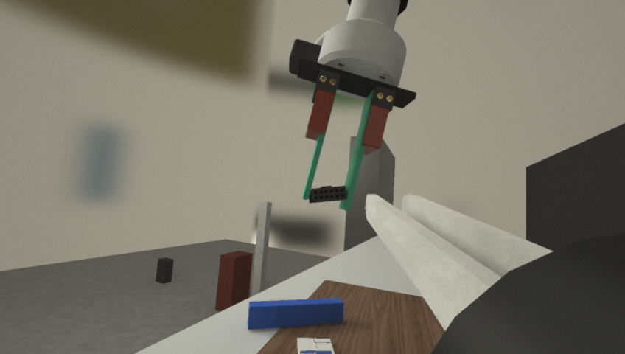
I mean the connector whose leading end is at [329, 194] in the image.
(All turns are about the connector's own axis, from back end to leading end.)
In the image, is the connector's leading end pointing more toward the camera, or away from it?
Toward

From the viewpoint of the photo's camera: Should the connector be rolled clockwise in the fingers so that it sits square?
Yes

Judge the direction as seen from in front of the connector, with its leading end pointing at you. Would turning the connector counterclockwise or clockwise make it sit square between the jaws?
Clockwise
